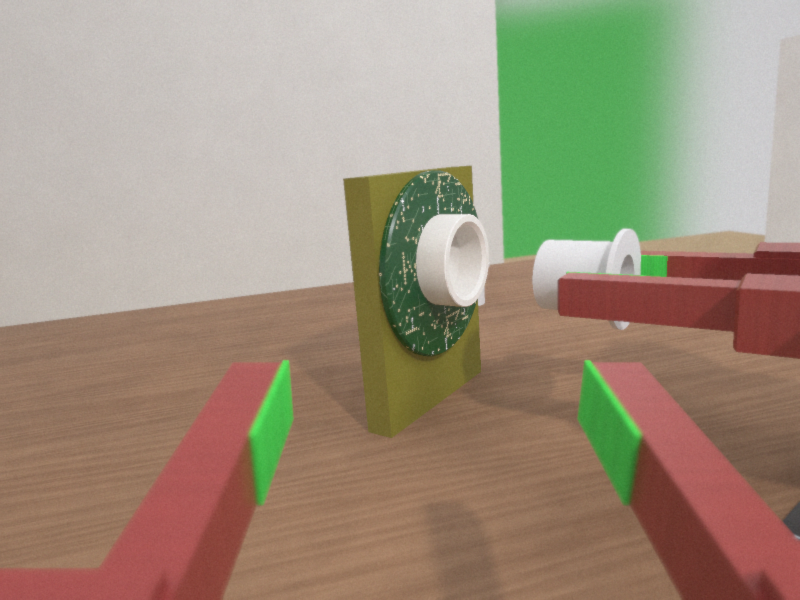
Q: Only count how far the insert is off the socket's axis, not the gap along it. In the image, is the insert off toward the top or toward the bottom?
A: Bottom
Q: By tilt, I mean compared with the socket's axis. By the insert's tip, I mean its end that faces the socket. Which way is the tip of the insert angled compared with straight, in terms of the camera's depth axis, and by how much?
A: Away from the camera, 3°
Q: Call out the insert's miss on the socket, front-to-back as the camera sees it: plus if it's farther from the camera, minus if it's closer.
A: +3.6 mm
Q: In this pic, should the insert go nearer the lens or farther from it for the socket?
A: Nearer
